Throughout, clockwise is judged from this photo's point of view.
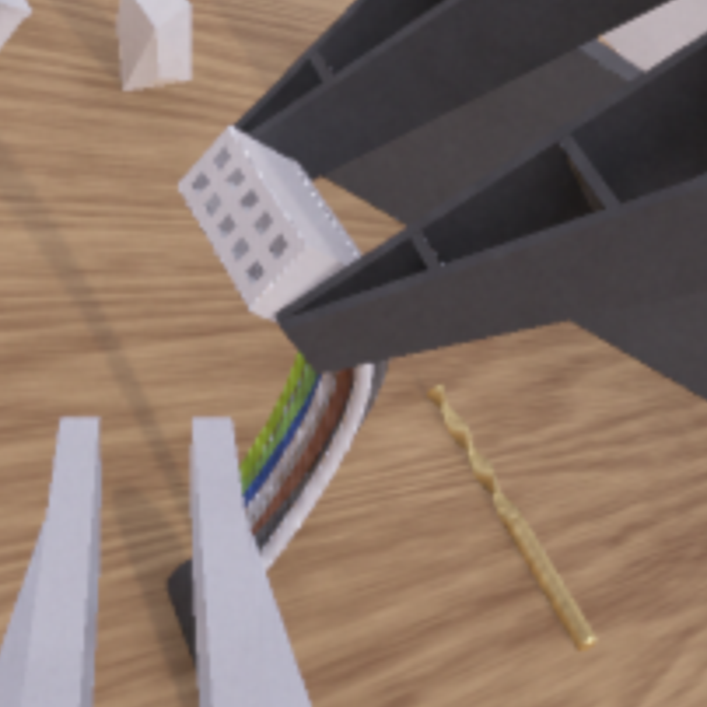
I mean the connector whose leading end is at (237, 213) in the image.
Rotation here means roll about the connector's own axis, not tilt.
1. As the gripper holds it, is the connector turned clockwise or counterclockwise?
counterclockwise

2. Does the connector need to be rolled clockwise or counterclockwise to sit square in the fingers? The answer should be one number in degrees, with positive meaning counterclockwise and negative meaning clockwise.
-7
